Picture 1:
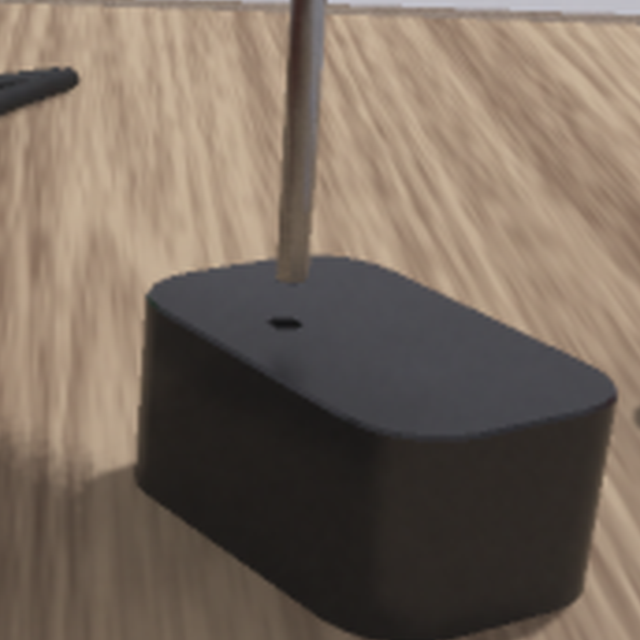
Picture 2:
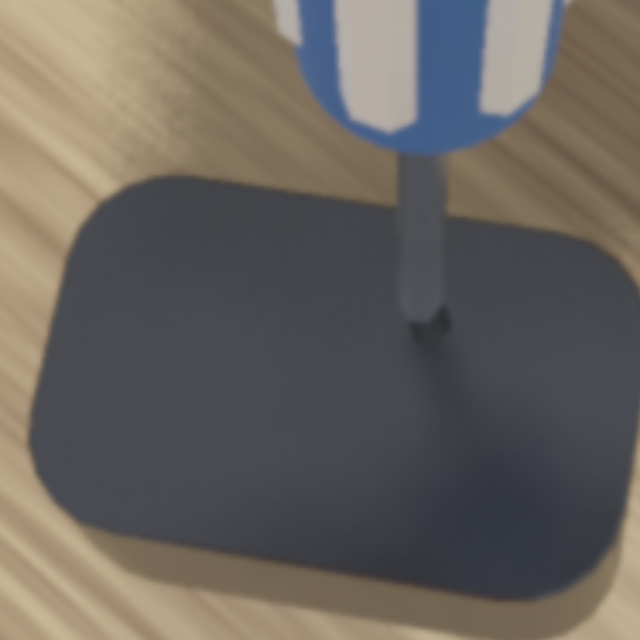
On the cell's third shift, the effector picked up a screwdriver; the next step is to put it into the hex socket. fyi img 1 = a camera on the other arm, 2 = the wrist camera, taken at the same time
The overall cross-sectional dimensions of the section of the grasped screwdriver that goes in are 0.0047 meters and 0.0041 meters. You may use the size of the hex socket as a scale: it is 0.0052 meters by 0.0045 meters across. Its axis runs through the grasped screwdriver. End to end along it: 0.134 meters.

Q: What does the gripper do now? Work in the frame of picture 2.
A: Tilt the screwdriver's top 3.4° left, pivoting on its tip. Twist it 11.5° clockwise, as seen from its top. Shift the screwdriver 0.7 mm right. Then slide it straight in.
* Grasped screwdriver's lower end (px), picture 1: [292, 280]
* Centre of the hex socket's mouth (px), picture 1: [285, 323]
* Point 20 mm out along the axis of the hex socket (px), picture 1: [298, 184]
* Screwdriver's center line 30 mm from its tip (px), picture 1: [305, 60]
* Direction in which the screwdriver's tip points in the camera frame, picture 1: [0.00, 0.92, 0.40]
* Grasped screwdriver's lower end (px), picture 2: [420, 303]
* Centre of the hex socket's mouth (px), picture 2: [430, 322]
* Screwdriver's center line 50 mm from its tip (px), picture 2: [423, 143]
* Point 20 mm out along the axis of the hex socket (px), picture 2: [419, 266]
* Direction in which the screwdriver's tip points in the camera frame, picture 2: [0.02, 0.30, 0.95]
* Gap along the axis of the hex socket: 6.6 mm
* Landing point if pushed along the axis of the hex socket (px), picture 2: [423, 321]
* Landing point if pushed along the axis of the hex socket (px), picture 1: [288, 325]
